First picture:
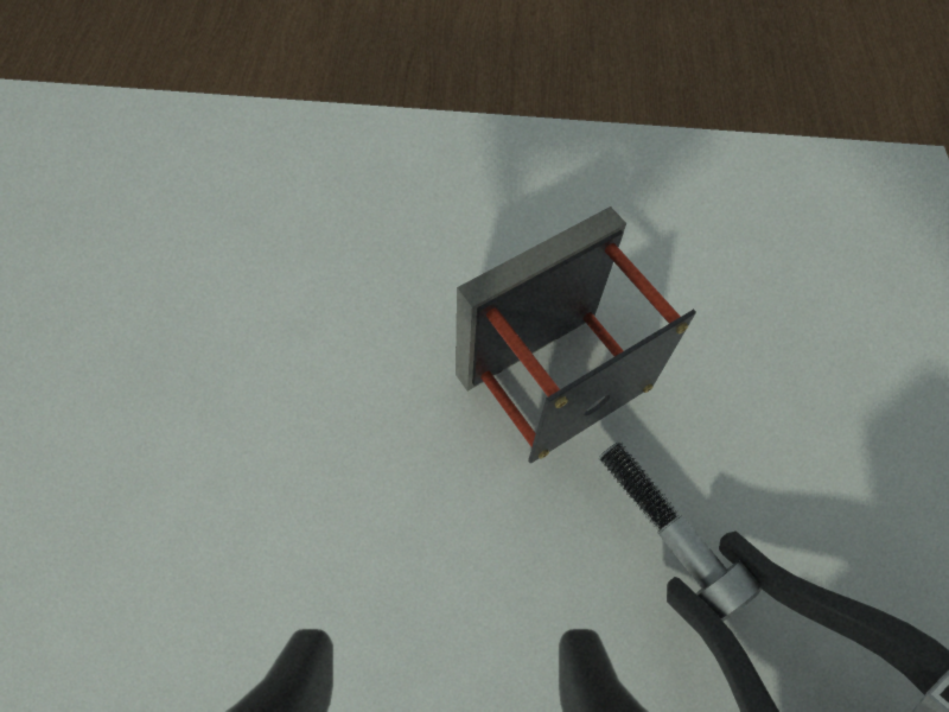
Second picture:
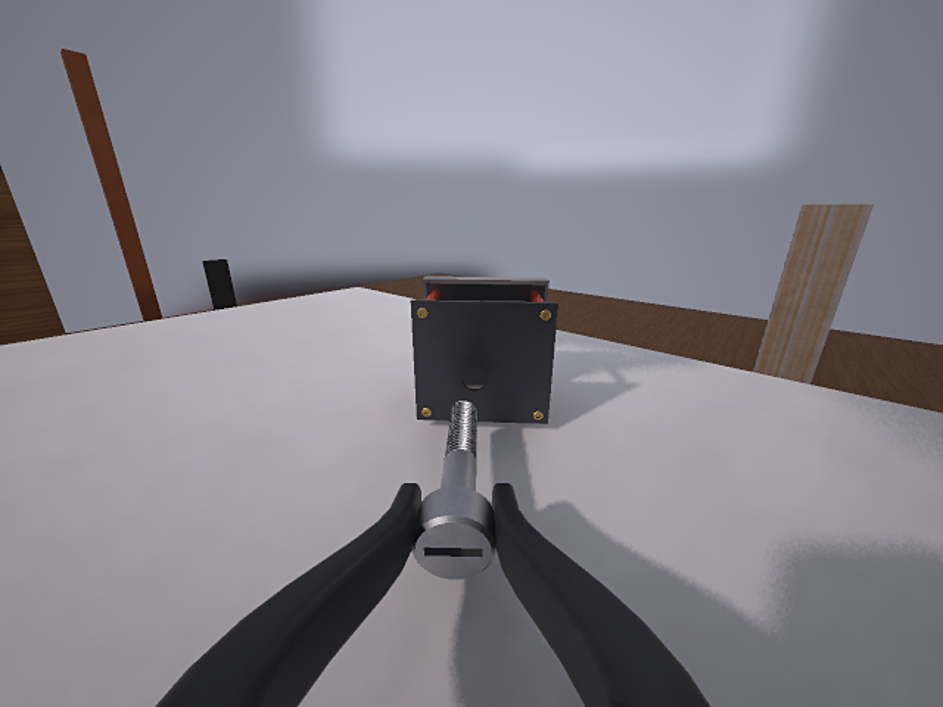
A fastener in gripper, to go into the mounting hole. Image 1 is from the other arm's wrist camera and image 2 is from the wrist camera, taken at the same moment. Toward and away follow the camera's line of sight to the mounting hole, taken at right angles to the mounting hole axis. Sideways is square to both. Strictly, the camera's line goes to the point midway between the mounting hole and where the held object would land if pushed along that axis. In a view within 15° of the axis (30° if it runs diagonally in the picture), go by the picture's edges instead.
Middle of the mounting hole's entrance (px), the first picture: (597, 405)
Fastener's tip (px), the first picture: (609, 450)
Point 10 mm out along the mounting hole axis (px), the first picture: (612, 425)
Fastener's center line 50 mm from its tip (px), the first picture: (695, 555)
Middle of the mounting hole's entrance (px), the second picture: (474, 379)
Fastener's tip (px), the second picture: (464, 411)
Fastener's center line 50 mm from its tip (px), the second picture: (458, 491)
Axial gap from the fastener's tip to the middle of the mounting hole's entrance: 16 mm
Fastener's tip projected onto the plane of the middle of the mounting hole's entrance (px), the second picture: (466, 395)
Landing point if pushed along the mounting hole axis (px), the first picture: (585, 419)

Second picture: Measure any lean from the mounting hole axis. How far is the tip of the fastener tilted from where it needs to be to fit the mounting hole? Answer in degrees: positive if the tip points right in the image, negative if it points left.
-2°

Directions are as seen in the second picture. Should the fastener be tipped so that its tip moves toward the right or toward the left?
Its tip should move toward the right.

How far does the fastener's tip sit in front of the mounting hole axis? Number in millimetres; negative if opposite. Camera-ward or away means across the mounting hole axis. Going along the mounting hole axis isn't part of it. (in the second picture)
-9

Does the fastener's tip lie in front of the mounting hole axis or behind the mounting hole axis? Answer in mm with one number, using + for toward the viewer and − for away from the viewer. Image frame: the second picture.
-9

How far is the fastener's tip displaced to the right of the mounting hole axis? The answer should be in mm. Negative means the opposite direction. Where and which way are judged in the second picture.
-3

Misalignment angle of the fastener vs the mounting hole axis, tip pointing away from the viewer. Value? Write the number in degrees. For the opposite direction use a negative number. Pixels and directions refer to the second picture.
0
